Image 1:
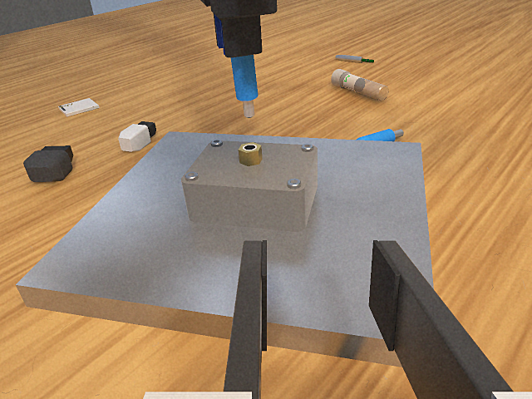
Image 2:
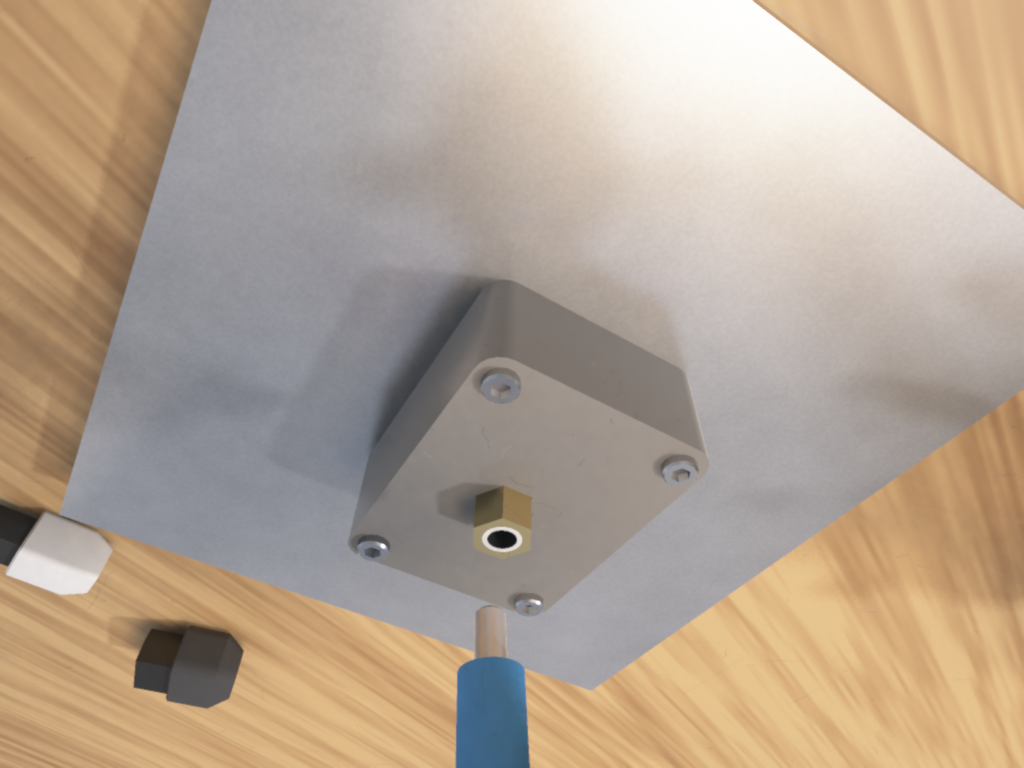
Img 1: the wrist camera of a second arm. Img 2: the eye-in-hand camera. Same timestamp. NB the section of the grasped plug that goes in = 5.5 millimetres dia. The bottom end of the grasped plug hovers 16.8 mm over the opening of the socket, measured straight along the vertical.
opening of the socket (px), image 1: [249, 147]
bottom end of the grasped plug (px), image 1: [249, 116]
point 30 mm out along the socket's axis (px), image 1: [244, 92]
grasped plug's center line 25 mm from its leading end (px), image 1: [243, 69]
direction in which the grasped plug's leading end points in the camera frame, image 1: [0.09, 0.79, 0.60]
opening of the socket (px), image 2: [502, 539]
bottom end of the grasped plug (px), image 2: [489, 610]
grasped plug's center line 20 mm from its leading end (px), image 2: [492, 729]
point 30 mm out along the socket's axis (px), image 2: [495, 690]
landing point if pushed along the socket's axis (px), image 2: [494, 533]
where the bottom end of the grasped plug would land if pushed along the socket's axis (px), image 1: [252, 145]

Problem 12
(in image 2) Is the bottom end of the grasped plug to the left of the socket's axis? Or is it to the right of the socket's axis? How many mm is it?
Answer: left, 1.6 mm

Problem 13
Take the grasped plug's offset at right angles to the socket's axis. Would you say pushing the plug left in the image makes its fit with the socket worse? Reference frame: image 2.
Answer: Yes

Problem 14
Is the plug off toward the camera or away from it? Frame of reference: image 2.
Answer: toward

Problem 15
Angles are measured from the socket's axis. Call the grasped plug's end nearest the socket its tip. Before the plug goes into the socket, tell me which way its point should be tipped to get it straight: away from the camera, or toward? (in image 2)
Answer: Away

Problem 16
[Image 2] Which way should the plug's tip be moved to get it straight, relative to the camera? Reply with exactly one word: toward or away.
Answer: away

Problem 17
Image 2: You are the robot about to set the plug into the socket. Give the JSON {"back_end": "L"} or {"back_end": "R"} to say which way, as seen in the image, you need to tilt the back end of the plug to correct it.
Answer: {"back_end": "L"}

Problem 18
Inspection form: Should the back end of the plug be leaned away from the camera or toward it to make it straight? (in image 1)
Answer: The back end should be leaned 4° away from the camera.

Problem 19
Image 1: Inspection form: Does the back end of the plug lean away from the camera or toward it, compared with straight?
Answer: The back end leans 4° toward the camera.
